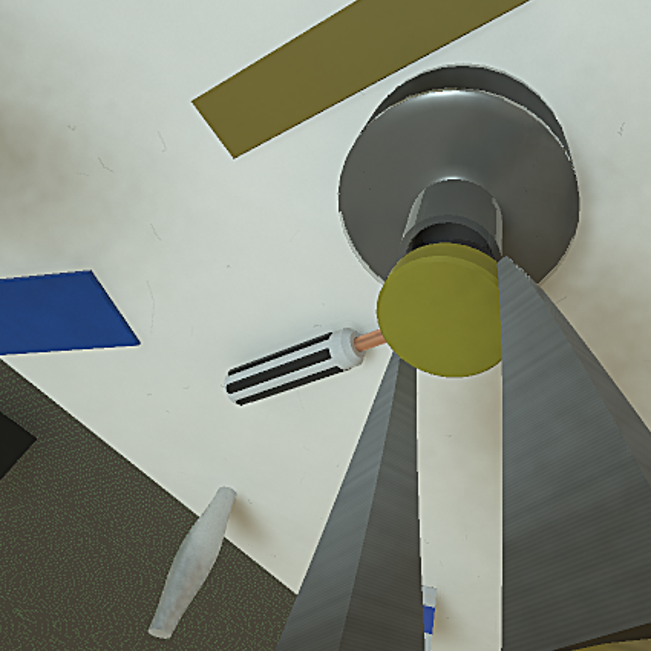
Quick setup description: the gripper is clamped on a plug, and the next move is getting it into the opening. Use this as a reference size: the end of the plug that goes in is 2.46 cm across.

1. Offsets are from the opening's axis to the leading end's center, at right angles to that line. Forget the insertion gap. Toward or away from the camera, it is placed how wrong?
Too much toward the camera
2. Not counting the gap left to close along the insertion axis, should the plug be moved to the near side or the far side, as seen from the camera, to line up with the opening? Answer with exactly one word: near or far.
far
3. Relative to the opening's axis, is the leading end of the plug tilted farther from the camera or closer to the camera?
Farther
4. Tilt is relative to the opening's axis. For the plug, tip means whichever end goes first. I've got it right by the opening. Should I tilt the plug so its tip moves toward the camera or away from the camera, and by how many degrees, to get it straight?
Tip toward the camera, 5°
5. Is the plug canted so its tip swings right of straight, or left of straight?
Right
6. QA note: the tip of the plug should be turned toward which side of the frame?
Left
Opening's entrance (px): (449, 261)
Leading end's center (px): (460, 276)
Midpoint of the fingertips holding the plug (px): (454, 306)
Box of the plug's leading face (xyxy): [420, 239, 500, 311]
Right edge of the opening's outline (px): (492, 268)
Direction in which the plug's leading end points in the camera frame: [0.17, -0.53, 0.83]
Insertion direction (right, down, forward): [0.09, -0.62, 0.78]
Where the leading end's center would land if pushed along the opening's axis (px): (462, 260)
